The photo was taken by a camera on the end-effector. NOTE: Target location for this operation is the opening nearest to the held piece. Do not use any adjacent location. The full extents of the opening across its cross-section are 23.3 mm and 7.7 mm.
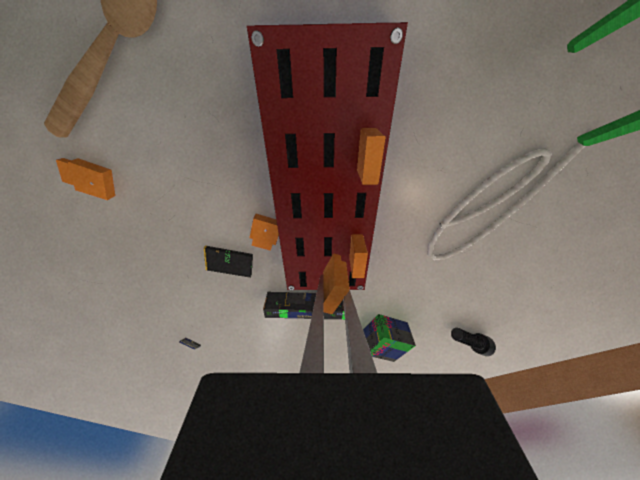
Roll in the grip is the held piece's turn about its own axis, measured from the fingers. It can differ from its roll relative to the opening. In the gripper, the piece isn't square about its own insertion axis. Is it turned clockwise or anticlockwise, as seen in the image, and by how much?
clockwise, 22°
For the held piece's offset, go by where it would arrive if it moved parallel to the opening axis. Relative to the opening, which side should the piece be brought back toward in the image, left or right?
Left
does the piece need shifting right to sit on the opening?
no
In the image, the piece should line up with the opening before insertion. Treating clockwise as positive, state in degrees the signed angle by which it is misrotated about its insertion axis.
+22°
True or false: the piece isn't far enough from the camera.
True
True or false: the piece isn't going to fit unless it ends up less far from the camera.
False
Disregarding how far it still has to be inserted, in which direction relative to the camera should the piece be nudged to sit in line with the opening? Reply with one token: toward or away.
away
